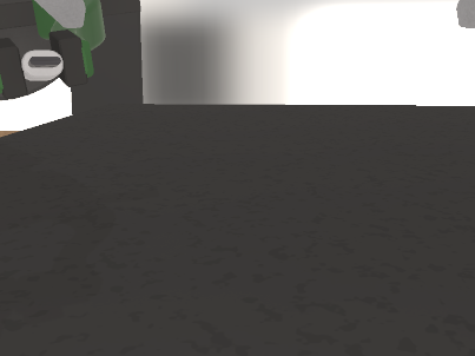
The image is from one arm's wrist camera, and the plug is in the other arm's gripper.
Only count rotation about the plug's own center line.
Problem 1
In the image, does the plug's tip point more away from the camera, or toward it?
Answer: Toward
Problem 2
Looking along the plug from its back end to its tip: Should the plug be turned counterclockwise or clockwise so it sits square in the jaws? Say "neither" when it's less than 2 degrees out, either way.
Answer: Clockwise
